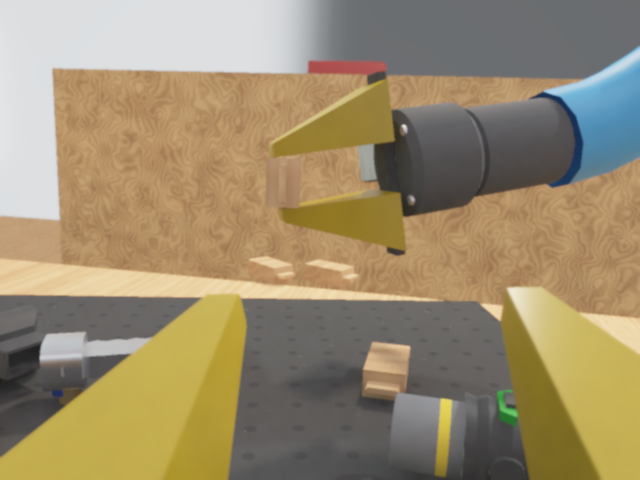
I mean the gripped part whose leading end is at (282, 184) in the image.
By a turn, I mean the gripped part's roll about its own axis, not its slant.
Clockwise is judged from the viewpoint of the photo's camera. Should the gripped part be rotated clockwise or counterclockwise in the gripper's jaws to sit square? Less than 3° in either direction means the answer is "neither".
Counterclockwise
